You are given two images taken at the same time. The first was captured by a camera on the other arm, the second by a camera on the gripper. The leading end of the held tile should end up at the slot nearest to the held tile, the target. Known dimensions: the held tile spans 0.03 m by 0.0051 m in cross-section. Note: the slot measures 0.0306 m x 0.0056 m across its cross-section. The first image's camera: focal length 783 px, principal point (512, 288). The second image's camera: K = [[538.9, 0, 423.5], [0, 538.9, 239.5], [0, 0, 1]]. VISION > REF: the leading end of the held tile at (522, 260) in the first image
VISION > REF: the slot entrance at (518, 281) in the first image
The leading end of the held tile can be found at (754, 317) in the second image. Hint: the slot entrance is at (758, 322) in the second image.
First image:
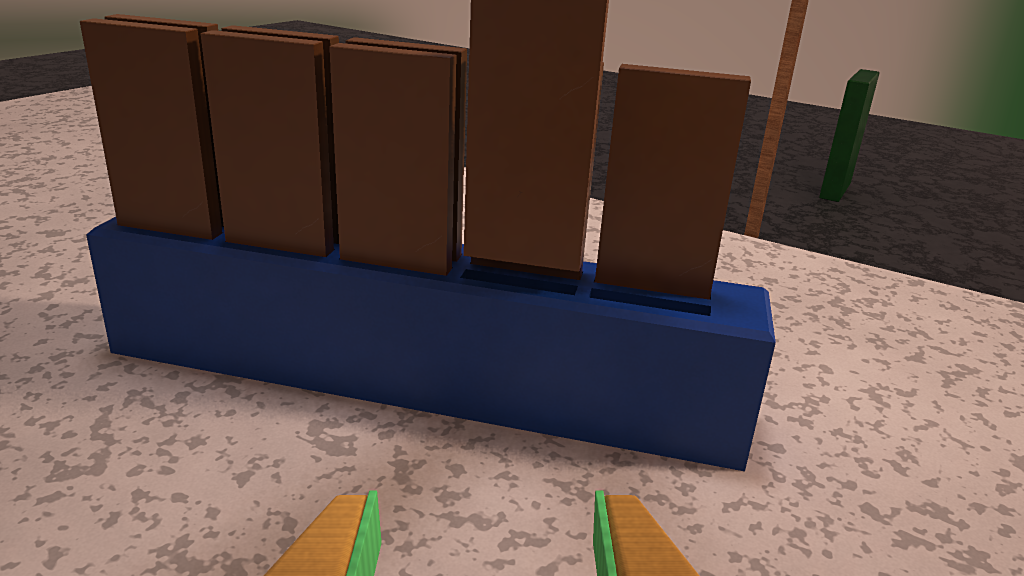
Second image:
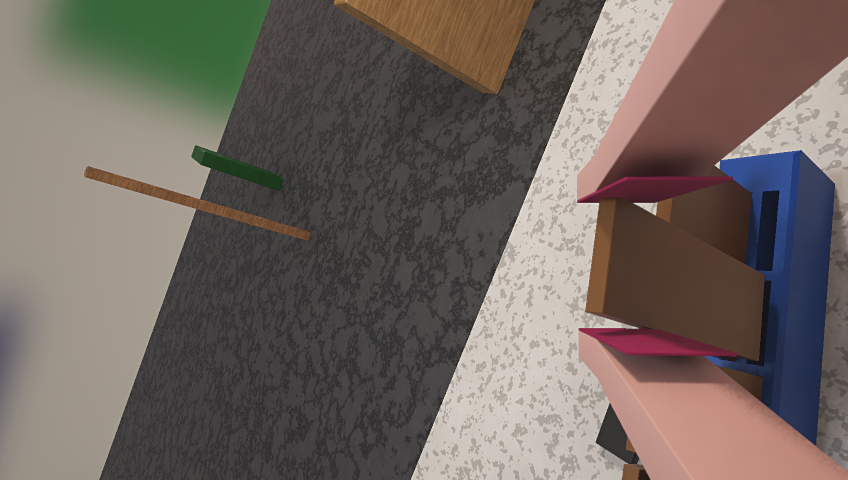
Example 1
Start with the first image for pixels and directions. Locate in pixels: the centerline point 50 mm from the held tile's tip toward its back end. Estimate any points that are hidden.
(535, 61)
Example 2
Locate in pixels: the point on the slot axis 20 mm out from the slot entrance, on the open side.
(523, 210)
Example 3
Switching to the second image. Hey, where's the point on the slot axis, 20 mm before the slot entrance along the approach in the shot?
(734, 312)
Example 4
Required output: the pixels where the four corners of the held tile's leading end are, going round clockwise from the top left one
(749, 274), (765, 275), (759, 361), (742, 359)
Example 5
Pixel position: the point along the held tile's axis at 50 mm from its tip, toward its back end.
(684, 288)
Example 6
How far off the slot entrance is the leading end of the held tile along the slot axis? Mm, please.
6.8 mm
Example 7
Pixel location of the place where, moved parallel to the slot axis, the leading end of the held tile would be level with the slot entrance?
(761, 320)
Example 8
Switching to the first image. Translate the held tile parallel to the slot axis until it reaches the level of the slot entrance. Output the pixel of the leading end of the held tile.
(520, 283)
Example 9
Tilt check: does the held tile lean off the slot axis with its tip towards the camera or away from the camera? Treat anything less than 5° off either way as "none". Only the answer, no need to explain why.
none
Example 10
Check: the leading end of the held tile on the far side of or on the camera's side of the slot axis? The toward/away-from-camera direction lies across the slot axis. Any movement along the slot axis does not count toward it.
camera's side
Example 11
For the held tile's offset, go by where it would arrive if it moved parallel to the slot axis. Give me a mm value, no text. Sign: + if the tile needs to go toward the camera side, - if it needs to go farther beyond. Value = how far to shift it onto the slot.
-1.0
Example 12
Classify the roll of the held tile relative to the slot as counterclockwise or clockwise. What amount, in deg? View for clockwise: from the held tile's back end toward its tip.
counterclockwise, 1°
